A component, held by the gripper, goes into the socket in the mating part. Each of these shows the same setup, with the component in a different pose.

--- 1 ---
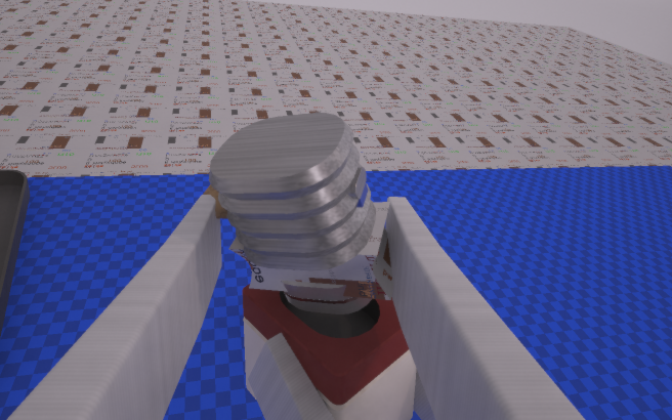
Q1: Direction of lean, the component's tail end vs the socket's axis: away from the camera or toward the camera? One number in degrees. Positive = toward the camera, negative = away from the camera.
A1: 14
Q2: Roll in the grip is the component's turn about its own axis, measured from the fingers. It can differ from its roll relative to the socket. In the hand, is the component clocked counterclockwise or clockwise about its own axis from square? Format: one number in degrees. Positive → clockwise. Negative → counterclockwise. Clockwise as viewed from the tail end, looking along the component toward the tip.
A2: 19
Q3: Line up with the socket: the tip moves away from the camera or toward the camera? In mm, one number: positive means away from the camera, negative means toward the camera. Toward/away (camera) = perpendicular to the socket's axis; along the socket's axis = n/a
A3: -0.8
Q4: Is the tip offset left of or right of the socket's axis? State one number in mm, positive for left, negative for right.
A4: -0.8
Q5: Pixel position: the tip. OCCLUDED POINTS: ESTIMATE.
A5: [331, 284]

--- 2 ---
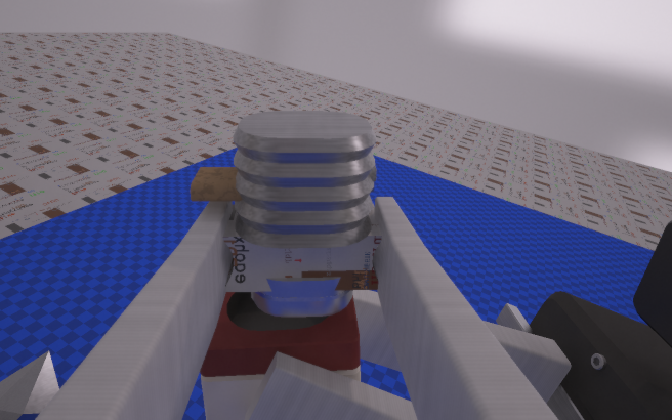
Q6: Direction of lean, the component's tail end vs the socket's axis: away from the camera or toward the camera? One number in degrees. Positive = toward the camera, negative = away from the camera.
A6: 0
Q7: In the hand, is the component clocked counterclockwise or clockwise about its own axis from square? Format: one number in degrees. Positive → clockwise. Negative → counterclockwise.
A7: -2
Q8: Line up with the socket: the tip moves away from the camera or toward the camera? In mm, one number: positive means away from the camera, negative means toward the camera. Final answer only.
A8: 4.8
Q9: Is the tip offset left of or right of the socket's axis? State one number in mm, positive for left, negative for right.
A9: -5.5
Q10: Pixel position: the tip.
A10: [302, 294]

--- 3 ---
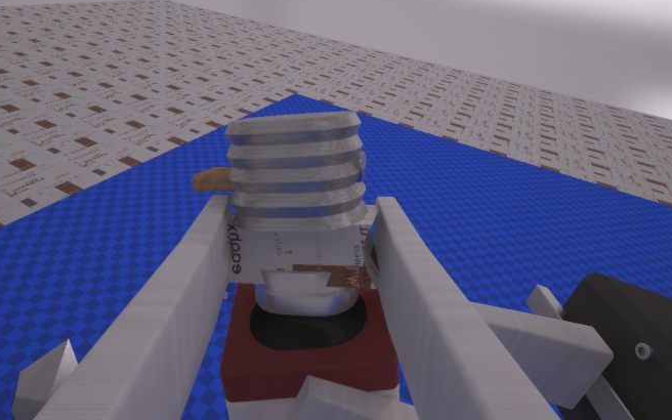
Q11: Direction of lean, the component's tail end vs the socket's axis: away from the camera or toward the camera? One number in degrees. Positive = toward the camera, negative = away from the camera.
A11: -17
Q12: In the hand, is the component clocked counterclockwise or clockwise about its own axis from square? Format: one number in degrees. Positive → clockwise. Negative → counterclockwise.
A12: 16
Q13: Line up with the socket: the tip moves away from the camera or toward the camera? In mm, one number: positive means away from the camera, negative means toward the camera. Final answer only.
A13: -2.2
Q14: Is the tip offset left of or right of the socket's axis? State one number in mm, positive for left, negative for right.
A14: -0.2
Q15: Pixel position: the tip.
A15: [307, 298]

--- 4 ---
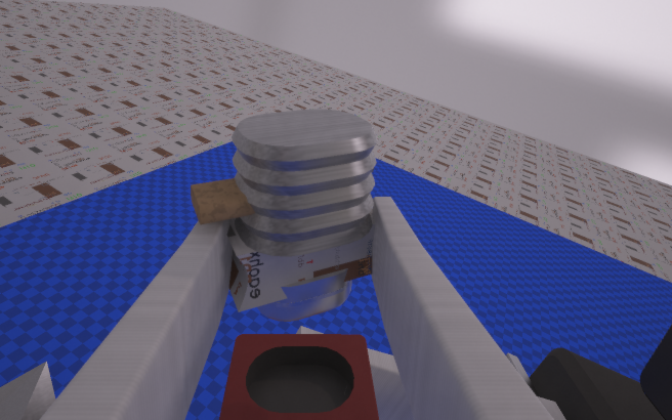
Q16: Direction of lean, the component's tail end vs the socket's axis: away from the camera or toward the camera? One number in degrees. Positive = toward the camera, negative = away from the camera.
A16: 0
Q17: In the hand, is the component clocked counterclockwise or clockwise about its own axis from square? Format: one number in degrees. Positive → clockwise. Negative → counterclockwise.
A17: -23
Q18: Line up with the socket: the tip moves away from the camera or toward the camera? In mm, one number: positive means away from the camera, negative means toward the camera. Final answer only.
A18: -1.9
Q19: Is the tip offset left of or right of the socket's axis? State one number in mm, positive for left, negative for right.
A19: -0.3
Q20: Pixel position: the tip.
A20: [302, 292]

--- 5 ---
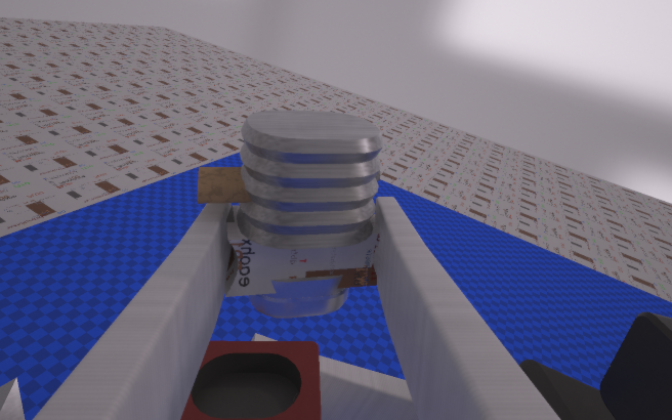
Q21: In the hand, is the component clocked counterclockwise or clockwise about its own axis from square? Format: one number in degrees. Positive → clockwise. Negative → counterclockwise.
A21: -12
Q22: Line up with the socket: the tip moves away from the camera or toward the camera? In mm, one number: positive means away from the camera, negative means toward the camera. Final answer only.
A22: -0.2
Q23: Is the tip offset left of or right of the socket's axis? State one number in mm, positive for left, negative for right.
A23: -13.2
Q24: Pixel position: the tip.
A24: [297, 294]

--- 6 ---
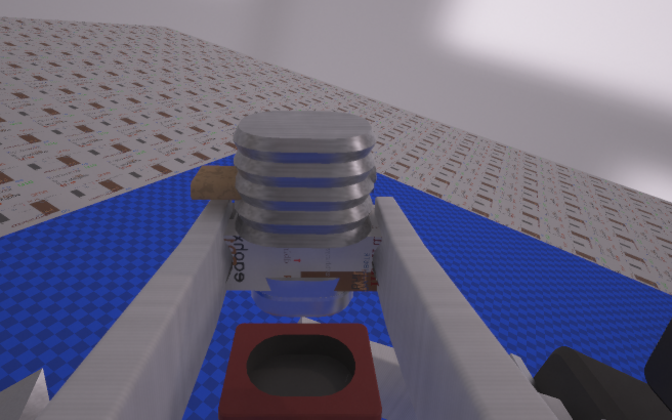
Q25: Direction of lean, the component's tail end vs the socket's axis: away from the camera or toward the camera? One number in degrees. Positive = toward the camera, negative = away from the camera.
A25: 0
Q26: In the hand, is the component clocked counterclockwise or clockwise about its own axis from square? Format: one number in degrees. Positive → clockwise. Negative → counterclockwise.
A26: 0
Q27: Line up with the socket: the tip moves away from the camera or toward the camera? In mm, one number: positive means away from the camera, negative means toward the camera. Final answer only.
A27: 0.0
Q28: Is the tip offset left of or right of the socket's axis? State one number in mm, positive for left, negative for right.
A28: 0.0
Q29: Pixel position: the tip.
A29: [302, 294]

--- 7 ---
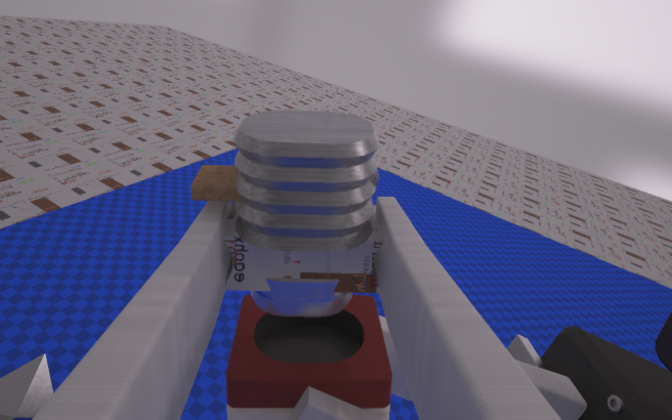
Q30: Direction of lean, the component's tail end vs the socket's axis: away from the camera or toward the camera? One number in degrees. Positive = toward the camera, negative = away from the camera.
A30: 2
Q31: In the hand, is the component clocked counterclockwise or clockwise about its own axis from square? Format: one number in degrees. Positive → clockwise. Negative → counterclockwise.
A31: 0
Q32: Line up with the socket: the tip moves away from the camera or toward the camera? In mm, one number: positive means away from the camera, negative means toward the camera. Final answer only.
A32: 0.1
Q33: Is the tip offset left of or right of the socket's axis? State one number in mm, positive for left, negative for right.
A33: 2.2
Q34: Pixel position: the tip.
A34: [301, 293]
